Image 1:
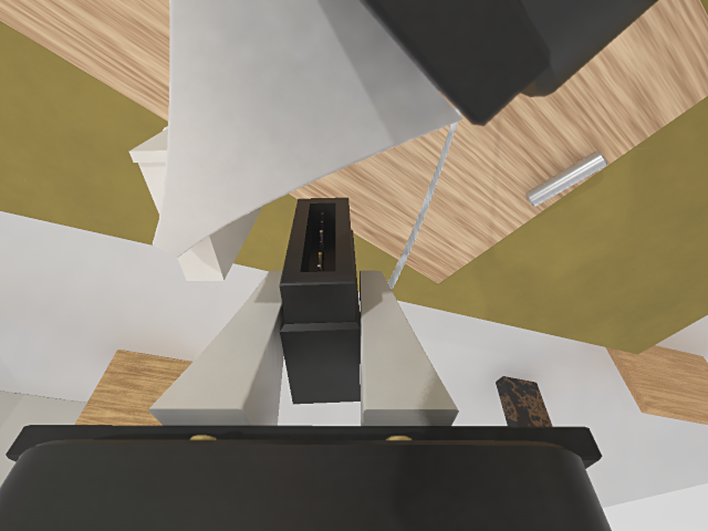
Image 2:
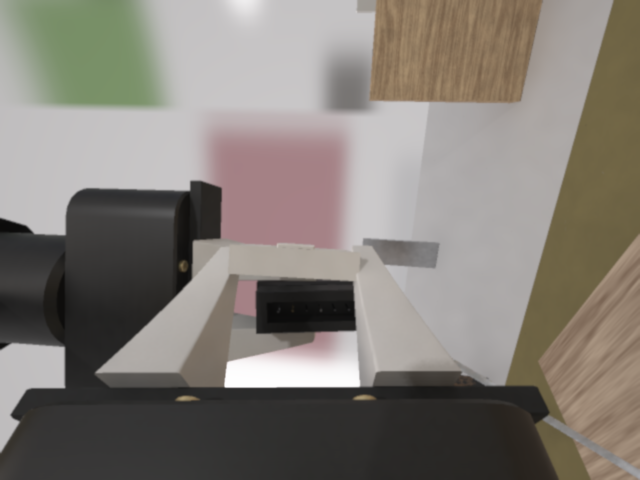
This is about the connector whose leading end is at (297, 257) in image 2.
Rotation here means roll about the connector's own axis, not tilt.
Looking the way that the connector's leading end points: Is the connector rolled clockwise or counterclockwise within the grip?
Clockwise
